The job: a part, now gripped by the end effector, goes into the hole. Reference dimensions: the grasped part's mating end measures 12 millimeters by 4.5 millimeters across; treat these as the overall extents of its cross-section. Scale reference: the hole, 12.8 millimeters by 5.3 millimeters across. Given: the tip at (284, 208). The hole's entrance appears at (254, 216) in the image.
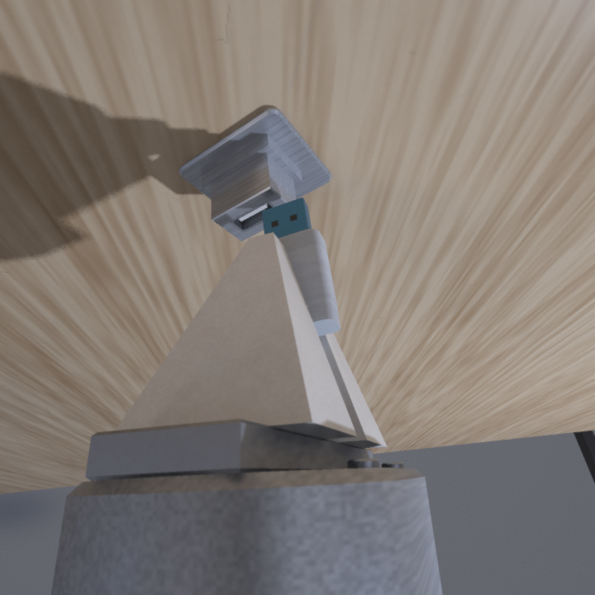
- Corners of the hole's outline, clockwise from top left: (232, 221), (267, 202), (277, 212), (243, 230)
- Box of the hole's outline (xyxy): [232, 202, 277, 230]
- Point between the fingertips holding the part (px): (279, 254)
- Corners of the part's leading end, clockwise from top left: (261, 210), (302, 196), (308, 206), (268, 219)
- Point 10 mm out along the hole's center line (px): (256, 244)
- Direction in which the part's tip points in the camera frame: [-0.12, -0.89, 0.45]
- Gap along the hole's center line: 4.1 mm
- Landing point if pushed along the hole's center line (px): (283, 197)
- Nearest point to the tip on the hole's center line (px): (255, 228)
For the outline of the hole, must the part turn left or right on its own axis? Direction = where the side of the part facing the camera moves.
Left
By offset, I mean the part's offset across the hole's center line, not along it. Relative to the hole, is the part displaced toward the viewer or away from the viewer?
Toward the viewer
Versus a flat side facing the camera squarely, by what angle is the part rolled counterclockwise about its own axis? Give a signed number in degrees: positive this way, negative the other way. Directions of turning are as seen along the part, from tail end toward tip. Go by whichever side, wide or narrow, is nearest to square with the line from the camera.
17
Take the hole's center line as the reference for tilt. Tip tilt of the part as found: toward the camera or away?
As found, the tip is tilted 3° toward the camera.
